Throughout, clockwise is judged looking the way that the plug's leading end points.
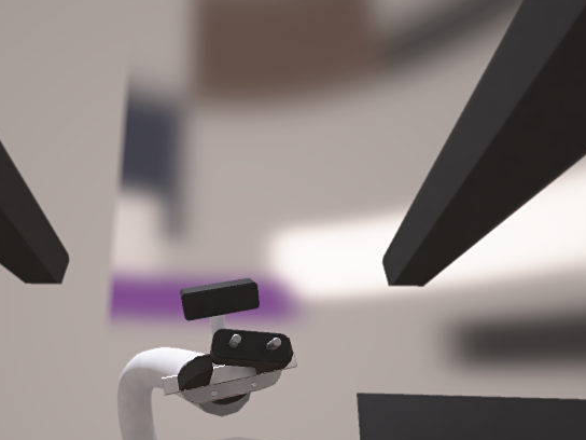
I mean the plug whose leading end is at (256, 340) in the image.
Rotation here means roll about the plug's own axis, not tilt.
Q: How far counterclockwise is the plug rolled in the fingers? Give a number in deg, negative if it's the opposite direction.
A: 16.0
